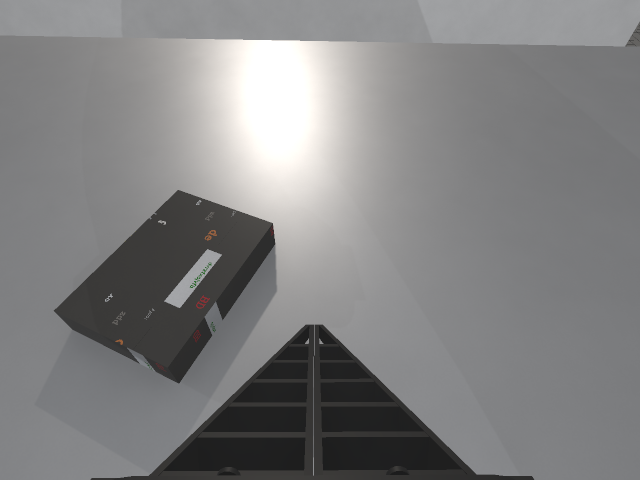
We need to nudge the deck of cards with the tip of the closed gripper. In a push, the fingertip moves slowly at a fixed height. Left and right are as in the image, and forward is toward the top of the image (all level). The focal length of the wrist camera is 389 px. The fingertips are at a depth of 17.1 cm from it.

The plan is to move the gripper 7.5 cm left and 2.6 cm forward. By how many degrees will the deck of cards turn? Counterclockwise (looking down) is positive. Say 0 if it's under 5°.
-22

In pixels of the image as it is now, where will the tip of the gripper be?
[158, 279]

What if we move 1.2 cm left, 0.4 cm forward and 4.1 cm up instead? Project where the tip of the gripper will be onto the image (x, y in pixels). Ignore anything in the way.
[282, 268]
